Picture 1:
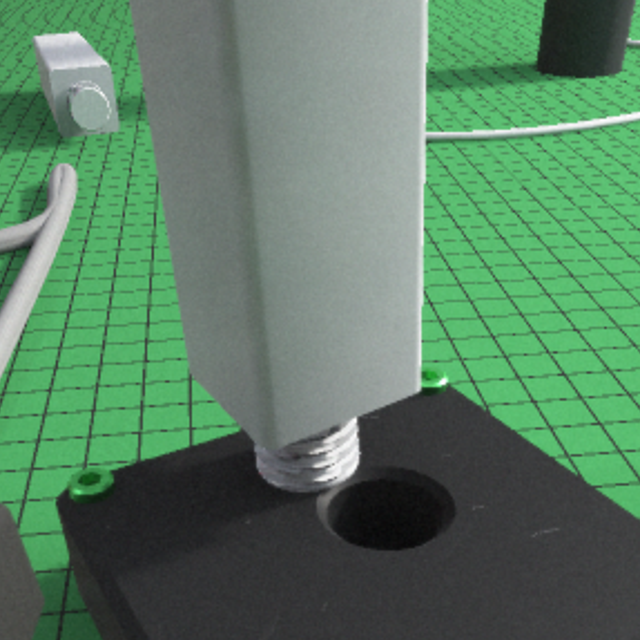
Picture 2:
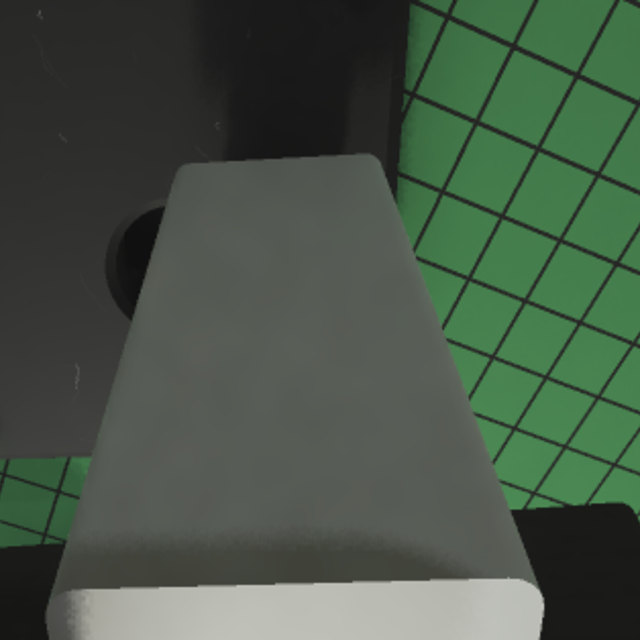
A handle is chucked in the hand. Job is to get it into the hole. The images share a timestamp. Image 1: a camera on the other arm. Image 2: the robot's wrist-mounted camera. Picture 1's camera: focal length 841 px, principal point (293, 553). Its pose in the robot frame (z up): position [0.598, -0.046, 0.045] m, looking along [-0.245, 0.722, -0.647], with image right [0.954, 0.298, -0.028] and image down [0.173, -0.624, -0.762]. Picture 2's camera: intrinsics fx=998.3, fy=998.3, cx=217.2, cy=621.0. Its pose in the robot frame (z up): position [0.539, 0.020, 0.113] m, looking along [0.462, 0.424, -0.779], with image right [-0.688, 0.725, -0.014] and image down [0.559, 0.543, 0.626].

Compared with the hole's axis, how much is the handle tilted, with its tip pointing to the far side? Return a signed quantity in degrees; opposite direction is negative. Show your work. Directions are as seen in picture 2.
If it were straight, the handle would be seen about 18° from end-on
It's seen about 14° from end-on
Its rear end leans 18 - 14 = 4° to the near side, so its tip points to the far side
Final answer: 4
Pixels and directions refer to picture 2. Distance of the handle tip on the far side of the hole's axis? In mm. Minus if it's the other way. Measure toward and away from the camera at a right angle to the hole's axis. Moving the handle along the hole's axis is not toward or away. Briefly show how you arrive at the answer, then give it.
Picture 2: tip at (278, 235), hole at (175, 271)
Picture 1: tip at (307, 461), hole at (385, 505)
Let g be the gap along the axis, d the offset away from picture 2's camera, and s the offset to the right in picture 2
s ≈ 14.2 mm
In picture 2 it looks -6.7 mm out along the axis: 0.34 g + 0.93 d - 0.13 s = -6.7
In picture 1 it looks 6.1 mm out along the axis: 0.8 g + 0.32 d + 0.51 s = 6.1
Solving: g = 0.8 mm, d = -5.5 mm
Final answer: -5.5
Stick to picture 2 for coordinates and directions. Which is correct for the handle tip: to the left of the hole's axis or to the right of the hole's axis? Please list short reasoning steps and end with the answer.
Tip at (278, 235), hole at (175, 271)
Gap along the axis ≈ 0.7 mm
Pushed straight in, it lands at (278, 234)
Its miss has a component of 102.4 px right
Scale that way ≈ 7.22 px/mm
Offset = 102.4 / 7.22 = 14.2 mm
Final answer: Right
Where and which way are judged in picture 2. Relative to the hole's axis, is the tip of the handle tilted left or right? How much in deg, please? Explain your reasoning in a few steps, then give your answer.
Tip at (278, 235)
50 mm back along its center line: (282, 371)
If it were straight, that would be at (296, 402)
The difference has a component of 15.5 px left
At about 10.39 px/mm, that's 15.5 / 10.39 = 1.5 mm
Its rear end leans asin(1.5 / 50) = 2° that way, so its tip points right
Final answer: Right, 2°
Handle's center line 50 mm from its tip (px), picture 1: (280, 98)
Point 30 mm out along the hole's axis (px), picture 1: (396, 303)
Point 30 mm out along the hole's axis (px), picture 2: (163, 361)
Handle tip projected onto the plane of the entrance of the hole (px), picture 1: (307, 465)
